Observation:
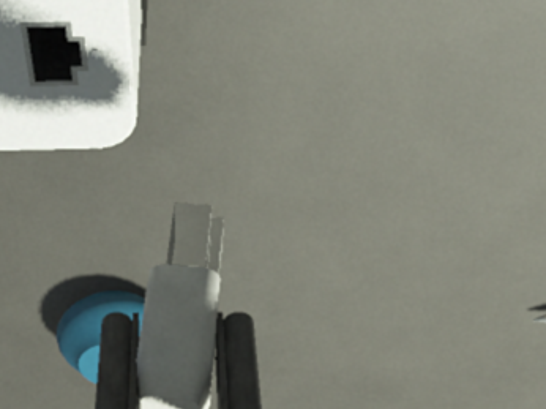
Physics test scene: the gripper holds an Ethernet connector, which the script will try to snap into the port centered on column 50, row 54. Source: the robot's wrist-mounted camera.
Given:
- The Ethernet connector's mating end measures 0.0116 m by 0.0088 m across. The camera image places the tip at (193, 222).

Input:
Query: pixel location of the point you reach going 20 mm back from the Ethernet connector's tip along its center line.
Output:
(181, 317)
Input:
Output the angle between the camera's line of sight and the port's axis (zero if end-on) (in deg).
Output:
35
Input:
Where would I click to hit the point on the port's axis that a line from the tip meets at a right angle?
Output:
(35, 151)
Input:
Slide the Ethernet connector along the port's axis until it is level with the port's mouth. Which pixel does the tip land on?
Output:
(191, 124)
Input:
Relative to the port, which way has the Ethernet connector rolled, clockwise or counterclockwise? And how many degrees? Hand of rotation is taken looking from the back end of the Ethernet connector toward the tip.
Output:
2° clockwise
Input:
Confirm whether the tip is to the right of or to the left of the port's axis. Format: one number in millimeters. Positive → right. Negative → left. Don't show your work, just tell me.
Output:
28
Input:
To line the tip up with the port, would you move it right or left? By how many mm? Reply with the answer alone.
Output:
28 mm left
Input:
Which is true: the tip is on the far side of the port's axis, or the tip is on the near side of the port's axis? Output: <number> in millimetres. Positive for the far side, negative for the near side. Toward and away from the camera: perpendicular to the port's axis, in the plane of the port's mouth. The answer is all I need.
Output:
14
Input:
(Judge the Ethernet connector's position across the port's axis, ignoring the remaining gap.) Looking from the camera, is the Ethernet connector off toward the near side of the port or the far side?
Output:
Far side
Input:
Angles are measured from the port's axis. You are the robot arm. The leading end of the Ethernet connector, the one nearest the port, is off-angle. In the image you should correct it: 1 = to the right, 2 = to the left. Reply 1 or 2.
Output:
2
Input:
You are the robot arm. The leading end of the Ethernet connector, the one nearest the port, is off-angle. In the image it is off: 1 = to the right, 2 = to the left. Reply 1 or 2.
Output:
1
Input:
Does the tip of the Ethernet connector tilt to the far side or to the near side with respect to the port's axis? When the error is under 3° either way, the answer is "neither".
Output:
Near side
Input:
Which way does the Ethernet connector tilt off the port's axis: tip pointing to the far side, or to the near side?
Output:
Near side
